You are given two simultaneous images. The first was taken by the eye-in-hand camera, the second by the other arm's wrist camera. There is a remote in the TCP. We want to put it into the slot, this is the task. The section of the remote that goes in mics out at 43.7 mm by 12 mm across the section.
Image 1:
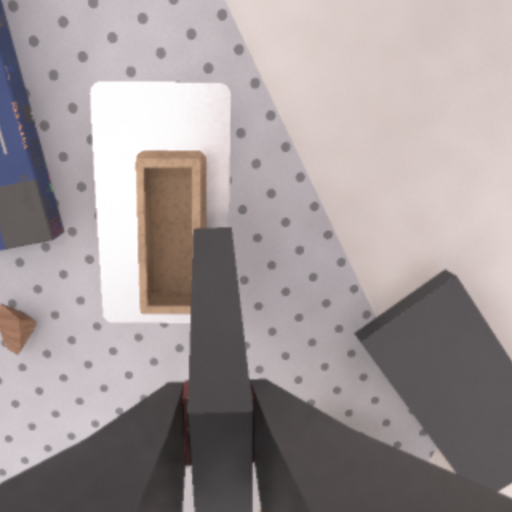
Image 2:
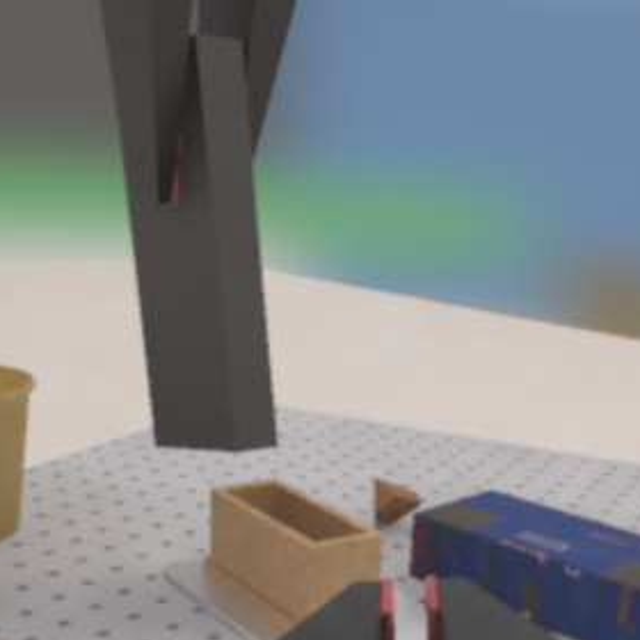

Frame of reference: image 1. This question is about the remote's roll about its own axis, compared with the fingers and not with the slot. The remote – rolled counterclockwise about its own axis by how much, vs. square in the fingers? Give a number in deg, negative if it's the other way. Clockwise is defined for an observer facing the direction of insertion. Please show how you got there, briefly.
Across its tip, its midline runs from (196, 291) to (232, 290)
Square in the fingers, that would run from (196, 291) to (232, 290)
So it's rolled about 0°
Answer: 0
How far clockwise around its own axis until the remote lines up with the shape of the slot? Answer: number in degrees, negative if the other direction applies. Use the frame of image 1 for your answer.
3
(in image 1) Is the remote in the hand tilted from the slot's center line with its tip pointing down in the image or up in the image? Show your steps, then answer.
Tip at (214, 290)
50 mm back along its center line: (218, 374)
If it were straight, that would be at (218, 338)
The difference has a component of 37.4 px down in the image
At about 3.62 px/mm, that's 37.4 / 3.62 = 10.3 mm
Its back end leans asin(10.3 / 50) = 12° that way, so its tip points up in the image
Answer: Up
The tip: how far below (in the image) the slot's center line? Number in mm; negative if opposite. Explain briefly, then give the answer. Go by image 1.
Tip at (214, 290), slot at (168, 240)
Gap along the axis ≈ 15.2 mm
Pushed straight in, it lands at (214, 280)
Its miss has a component of 40.2 px down in the image
Scale that way ≈ 2.84 px/mm
Offset = 40.2 / 2.84 = 14.2 mm
Answer: 14.2
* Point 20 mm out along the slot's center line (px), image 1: (165, 250)
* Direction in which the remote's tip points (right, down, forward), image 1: [-0.01, -0.54, 0.84]
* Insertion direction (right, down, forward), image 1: [-0.01, -0.35, 0.94]
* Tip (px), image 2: (213, 447)
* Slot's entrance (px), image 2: (292, 509)
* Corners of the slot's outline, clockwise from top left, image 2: (222, 489), (273, 481), (369, 531), (315, 541)
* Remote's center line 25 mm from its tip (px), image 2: (203, 350)
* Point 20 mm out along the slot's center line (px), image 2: (294, 435)
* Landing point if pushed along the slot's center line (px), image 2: (214, 502)
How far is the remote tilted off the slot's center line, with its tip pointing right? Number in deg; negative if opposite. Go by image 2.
6
